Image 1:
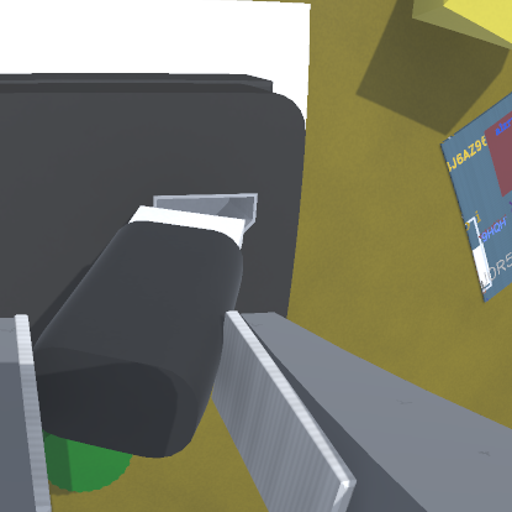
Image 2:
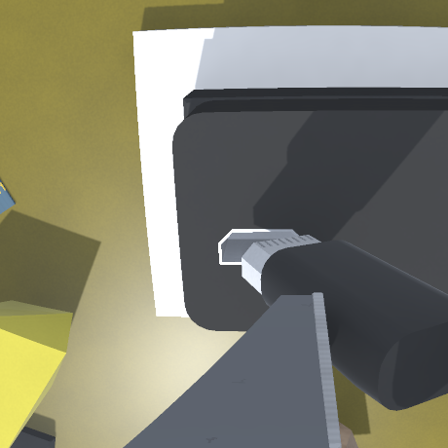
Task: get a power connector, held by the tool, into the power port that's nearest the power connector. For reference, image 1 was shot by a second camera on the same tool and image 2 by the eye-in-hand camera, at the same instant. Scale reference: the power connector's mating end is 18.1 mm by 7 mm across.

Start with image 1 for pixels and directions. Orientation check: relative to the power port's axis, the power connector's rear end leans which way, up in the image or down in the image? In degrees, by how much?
Down, 5 deg
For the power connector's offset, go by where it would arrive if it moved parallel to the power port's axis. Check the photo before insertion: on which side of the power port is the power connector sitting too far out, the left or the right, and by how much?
The left, 4.3 mm
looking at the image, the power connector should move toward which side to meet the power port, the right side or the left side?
the right side
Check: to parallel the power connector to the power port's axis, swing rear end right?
Yes
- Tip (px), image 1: [190, 231]
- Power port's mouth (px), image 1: [205, 217]
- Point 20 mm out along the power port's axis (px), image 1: [243, 254]
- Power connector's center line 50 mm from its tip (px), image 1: [111, 394]
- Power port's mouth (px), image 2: [262, 246]
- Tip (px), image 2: [281, 254]
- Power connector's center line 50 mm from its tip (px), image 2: [429, 356]
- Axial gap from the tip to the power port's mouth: 5.5 mm
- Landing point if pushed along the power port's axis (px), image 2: [281, 243]
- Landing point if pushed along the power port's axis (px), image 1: [182, 222]
